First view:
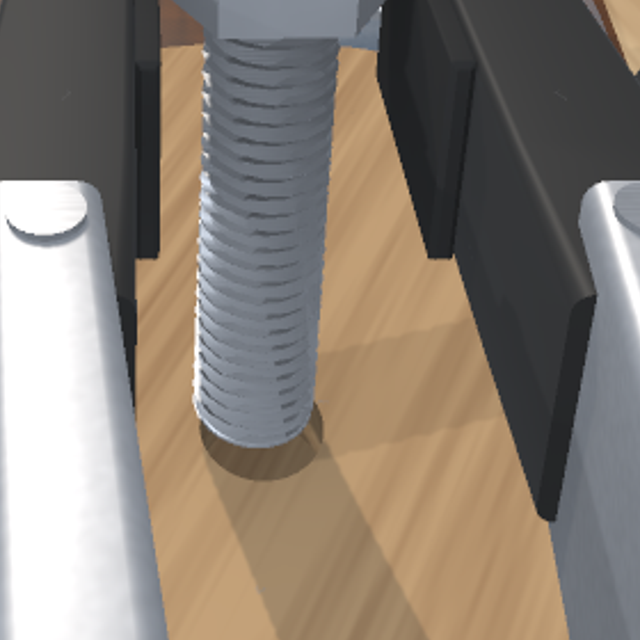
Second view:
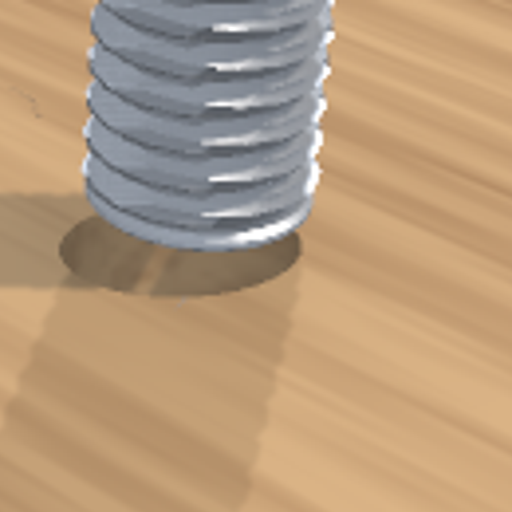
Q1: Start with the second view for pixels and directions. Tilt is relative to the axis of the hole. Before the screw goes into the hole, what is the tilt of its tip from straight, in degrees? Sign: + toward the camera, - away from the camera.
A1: -6°
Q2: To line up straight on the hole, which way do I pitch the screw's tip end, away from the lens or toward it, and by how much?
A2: Toward the lens, 6°
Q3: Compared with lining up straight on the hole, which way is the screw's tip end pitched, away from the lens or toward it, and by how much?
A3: Away from the lens, 6°
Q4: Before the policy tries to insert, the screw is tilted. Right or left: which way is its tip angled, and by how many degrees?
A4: Left, 5 degrees
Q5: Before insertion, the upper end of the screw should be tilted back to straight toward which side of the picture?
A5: Left
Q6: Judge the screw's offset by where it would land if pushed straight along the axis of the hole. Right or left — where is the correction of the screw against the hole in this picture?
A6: Left
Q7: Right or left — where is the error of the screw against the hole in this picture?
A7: Right
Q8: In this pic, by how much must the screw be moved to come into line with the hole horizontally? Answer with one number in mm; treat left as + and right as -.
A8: +1 mm
